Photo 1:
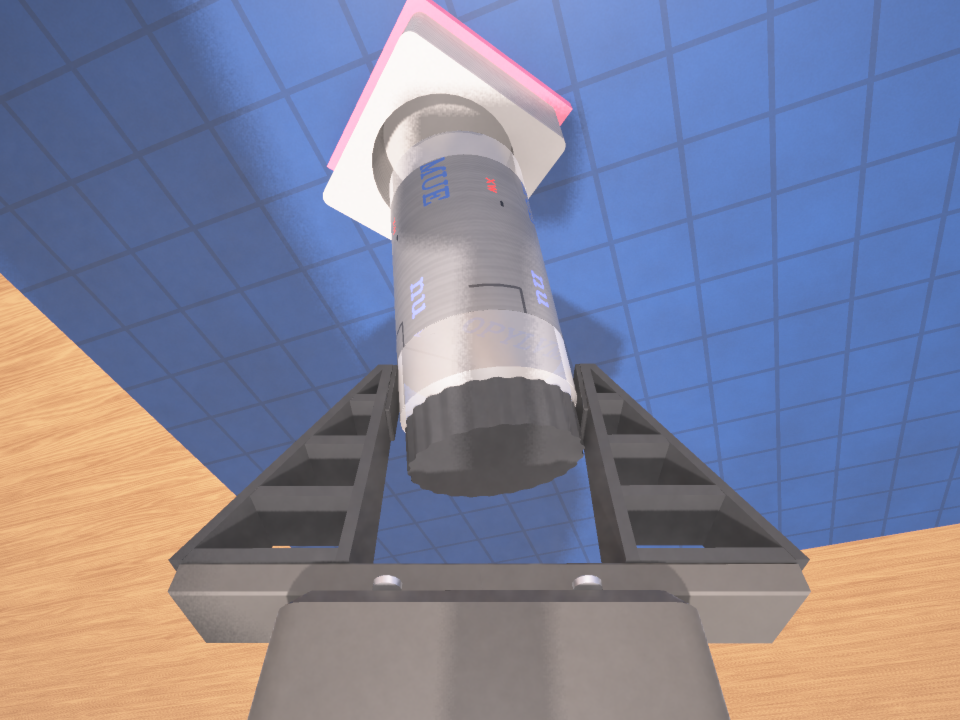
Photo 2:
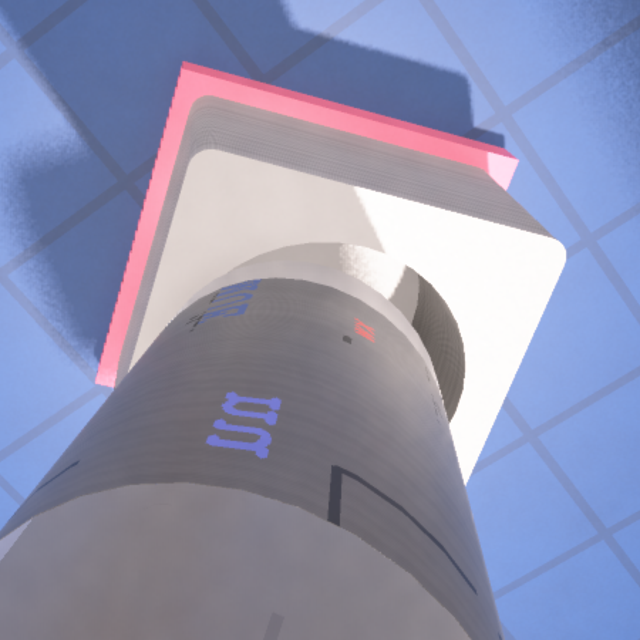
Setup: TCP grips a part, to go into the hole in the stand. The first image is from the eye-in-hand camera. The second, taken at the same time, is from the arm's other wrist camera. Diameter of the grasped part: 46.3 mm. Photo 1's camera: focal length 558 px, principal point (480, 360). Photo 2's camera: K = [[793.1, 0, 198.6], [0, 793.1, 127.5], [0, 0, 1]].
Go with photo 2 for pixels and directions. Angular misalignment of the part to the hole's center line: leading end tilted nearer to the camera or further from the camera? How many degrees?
16° further
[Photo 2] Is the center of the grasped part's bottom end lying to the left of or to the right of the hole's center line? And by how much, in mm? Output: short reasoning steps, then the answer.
Leading end at (292, 398), hole at (317, 377)
Gap along the axis ≈ 7.6 mm
Pushed straight in, it lands at (287, 371)
Its miss has a component of 28.2 px to the left
Scale that way ≈ 5.81 px/mm
Offset = 28.2 / 5.81 = 4.9 mm
Answer: 4.9 mm left
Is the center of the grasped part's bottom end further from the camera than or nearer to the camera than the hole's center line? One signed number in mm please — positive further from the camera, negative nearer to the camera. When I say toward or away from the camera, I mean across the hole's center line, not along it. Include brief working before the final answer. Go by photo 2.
Photo 2: leading end at (292, 398), hole at (317, 377)
Photo 1: leading end at (456, 186), hole at (443, 169)
Let g be the gap along the axis, d the offset away from photo 2's camera, and s the offset to the right in photo 2
s ≈ -4.9 mm
In photo 2 it looks 2.2 mm out along the axis: 0.57 g + 0.82 d + 0.02 s = 2.2
In photo 1 it looks 4.7 mm out along the axis: 0.37 g - 0.92 d + 0.09 s = 4.7
Solving: g = 7.6 mm, d = -2.5 mm
Answer: -2.5
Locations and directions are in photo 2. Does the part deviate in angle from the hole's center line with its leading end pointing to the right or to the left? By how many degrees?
8° right
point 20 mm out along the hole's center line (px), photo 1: (440, 193)
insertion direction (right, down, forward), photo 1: [0.01, -0.65, 0.76]
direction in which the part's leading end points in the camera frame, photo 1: [-0.12, -0.83, 0.55]
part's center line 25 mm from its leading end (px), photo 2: (276, 471)
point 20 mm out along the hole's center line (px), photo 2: (337, 456)
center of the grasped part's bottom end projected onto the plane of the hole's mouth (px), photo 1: (456, 177)
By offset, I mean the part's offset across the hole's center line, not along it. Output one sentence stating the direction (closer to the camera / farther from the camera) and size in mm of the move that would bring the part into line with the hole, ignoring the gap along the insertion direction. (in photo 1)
Move it 2.2 mm closer to the camera.
